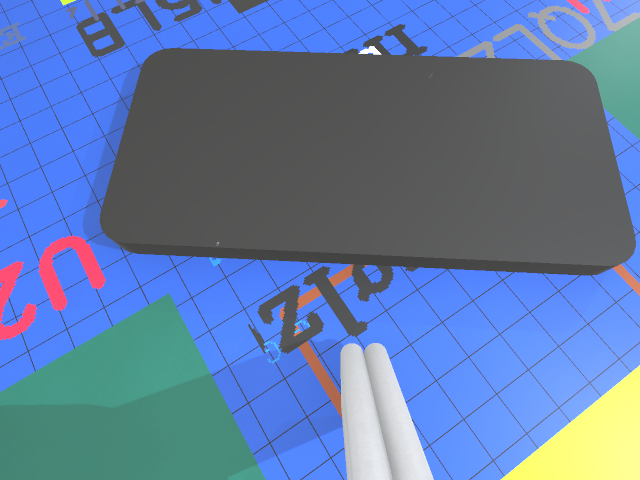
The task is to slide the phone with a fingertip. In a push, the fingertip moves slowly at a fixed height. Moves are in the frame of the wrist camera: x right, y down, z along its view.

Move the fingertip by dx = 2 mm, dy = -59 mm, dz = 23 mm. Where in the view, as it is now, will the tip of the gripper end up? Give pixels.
(363, 171)

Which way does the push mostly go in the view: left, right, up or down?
up

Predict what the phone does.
It slides along with almost no turn.

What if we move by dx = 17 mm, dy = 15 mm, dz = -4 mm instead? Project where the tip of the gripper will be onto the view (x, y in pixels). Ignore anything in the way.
(431, 442)
